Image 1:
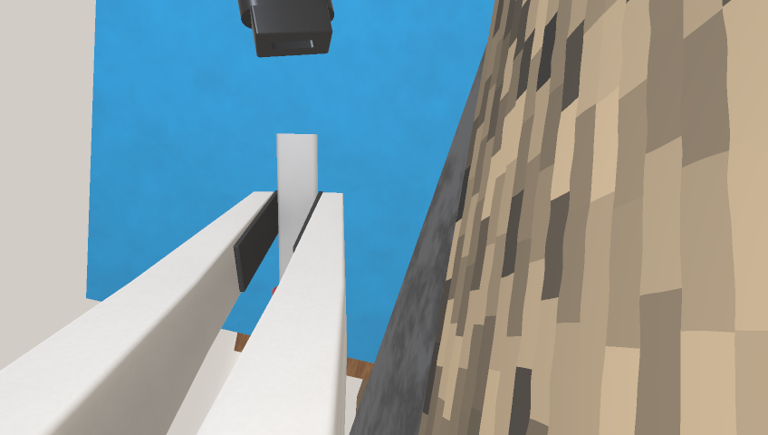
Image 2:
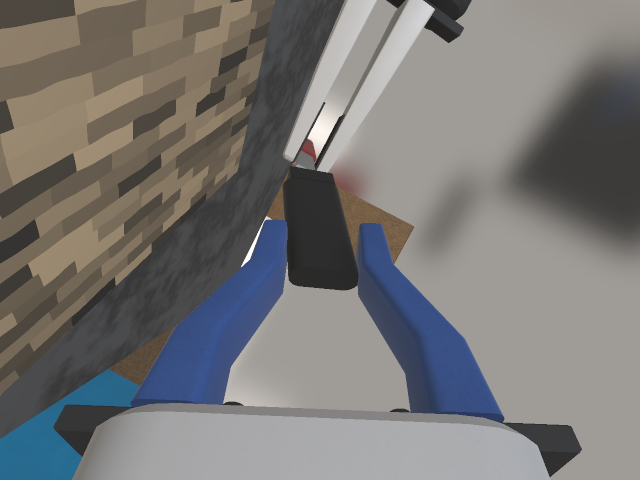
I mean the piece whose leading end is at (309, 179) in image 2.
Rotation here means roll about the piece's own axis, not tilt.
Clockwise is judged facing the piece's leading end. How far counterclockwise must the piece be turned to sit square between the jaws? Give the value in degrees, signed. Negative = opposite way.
-14
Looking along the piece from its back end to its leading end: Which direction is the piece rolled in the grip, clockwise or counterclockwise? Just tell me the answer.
clockwise
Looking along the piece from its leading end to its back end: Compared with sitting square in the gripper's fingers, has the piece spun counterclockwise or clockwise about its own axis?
counterclockwise
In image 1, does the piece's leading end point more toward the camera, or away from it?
toward
